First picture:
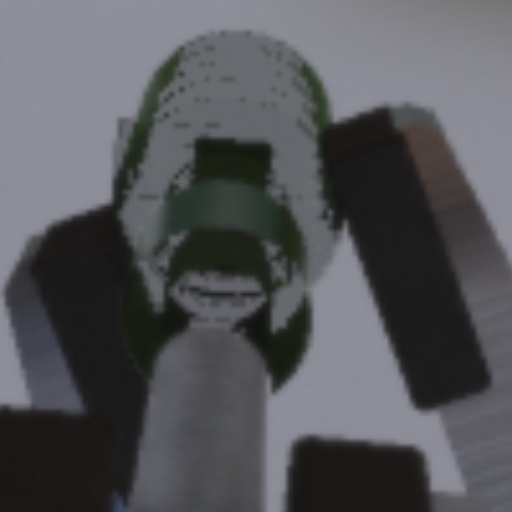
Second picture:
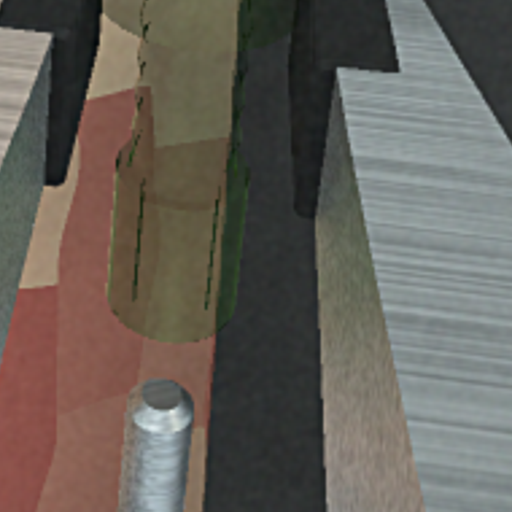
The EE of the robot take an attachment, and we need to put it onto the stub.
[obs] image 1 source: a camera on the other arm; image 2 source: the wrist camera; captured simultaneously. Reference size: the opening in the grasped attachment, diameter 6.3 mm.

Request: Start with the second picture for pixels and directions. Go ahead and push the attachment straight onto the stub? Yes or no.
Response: Yes. It's lined up and straight, so slide it straight on.
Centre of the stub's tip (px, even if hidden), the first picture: (210, 375)
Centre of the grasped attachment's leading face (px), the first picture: (215, 321)
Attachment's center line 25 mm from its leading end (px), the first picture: (225, 220)
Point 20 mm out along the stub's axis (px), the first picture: (219, 278)
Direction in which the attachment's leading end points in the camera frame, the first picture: [-0.10, 0.20, -0.98]
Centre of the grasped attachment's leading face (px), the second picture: (170, 296)
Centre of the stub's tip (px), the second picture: (161, 394)
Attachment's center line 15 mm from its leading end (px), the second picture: (185, 141)
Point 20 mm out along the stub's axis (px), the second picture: (180, 196)
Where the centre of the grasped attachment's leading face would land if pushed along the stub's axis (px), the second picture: (161, 393)
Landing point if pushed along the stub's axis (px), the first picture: (211, 374)
